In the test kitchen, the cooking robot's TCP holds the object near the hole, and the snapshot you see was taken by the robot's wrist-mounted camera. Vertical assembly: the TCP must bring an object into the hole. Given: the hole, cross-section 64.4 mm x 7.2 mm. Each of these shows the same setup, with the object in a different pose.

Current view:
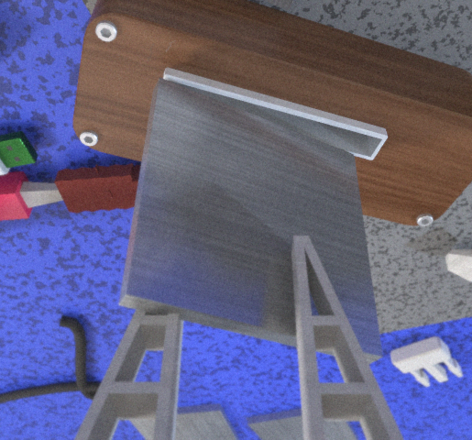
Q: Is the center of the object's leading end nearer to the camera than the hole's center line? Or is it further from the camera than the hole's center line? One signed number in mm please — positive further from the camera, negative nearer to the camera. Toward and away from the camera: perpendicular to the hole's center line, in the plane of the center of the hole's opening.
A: -0.6
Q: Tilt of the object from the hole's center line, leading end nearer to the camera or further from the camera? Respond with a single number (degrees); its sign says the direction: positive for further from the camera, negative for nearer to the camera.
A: -6
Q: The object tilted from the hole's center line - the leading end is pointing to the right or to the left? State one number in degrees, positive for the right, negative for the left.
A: 1
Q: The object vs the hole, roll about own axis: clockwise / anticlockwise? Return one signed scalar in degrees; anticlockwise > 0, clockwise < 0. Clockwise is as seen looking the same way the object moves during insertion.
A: -9

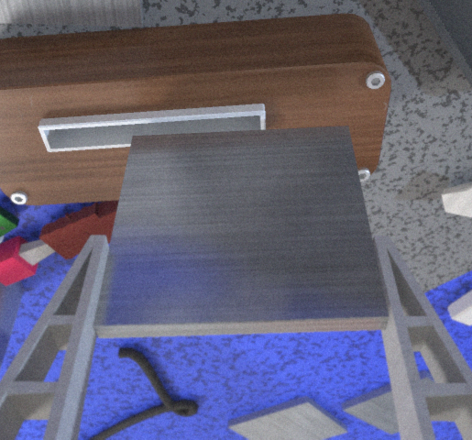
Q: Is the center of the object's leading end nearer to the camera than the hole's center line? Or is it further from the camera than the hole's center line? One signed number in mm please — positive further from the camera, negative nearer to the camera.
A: -4.0
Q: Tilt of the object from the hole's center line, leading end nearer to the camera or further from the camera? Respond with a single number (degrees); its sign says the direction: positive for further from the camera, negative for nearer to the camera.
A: 0
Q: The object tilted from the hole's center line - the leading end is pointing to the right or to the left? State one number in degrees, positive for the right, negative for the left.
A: 2
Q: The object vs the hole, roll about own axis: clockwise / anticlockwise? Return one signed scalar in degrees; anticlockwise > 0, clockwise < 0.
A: 0

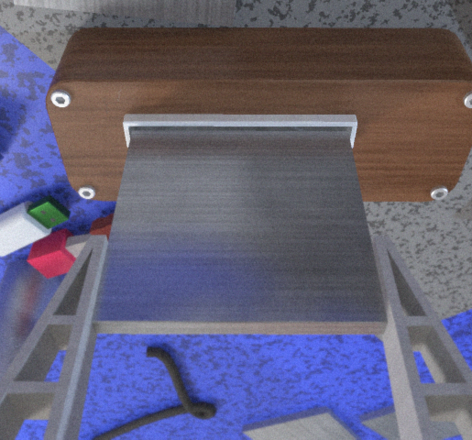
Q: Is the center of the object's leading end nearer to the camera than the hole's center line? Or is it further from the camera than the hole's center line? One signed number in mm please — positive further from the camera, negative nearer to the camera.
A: 0.0
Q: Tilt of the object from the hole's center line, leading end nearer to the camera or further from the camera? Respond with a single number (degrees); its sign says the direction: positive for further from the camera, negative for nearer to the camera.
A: 0
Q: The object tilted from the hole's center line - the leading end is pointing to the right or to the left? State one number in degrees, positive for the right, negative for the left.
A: 0
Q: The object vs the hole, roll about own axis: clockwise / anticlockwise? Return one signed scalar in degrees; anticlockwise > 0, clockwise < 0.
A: 0

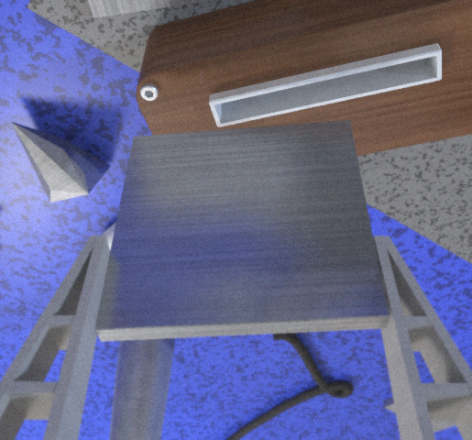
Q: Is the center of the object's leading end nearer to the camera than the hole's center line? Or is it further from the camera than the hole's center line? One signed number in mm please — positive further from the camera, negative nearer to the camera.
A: 4.5
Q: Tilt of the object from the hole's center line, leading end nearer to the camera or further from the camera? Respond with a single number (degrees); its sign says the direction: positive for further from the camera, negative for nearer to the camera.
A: -1
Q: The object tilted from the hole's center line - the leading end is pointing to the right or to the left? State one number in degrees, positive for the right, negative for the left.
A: 0
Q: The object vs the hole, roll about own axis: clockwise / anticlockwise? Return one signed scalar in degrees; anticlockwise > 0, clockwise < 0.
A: -9

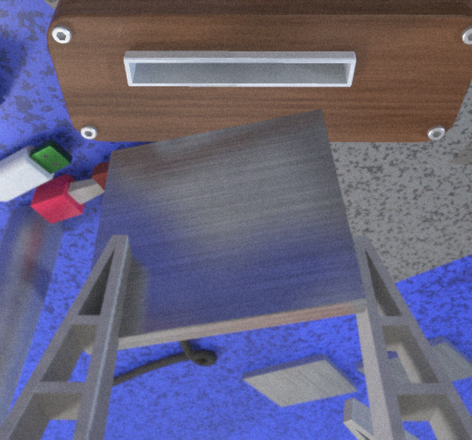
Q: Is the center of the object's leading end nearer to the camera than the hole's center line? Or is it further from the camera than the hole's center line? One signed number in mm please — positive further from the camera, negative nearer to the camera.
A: 10.6
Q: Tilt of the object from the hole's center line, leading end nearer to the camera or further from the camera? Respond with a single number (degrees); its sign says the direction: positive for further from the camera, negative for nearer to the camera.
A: 3
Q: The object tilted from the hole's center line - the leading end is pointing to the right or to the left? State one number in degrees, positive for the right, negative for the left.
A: -2
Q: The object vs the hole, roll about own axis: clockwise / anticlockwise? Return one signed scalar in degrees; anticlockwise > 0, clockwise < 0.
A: 12

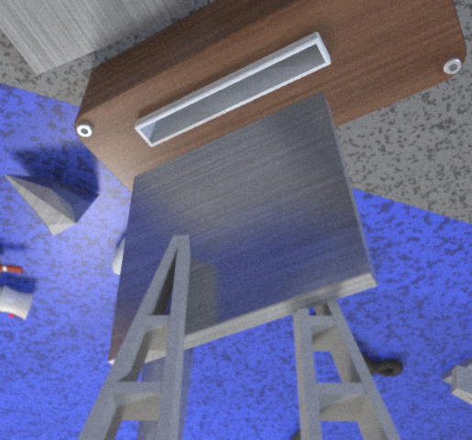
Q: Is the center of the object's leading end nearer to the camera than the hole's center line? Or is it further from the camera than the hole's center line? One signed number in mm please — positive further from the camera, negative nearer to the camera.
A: 0.3
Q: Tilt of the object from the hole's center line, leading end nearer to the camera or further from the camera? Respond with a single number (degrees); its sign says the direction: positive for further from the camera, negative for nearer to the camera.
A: 2
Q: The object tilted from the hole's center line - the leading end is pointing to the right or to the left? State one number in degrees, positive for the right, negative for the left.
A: -2
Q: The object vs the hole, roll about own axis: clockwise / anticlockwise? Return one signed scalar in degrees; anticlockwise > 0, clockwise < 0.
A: -2

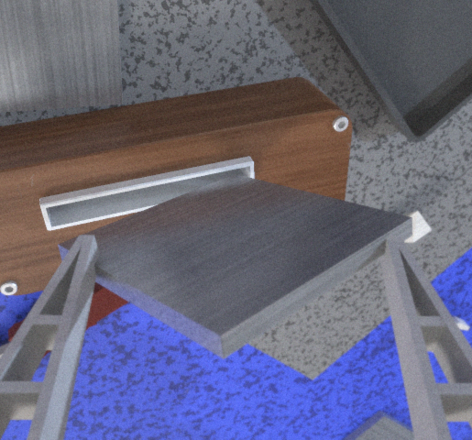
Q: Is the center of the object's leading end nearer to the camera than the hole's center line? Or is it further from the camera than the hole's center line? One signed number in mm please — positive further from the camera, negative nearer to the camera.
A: -3.1
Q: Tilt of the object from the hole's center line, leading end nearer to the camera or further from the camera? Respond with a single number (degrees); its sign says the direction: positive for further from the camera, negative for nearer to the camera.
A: 9
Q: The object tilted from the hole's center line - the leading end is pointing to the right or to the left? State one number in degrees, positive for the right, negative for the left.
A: -27
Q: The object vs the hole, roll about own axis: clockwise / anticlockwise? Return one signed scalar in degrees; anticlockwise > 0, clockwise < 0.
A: -3

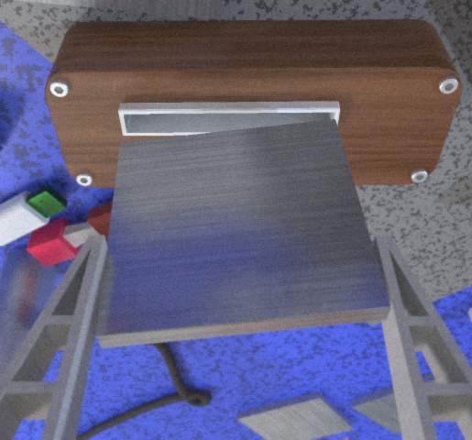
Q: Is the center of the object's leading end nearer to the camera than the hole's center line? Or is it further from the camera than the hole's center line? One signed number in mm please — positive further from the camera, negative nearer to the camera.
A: -3.2
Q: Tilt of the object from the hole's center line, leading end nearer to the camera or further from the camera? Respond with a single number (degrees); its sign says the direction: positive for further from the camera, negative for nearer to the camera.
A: 0
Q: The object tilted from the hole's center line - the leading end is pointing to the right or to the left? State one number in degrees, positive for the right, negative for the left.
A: -3
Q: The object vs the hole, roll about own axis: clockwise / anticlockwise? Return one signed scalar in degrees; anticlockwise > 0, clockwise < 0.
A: 5
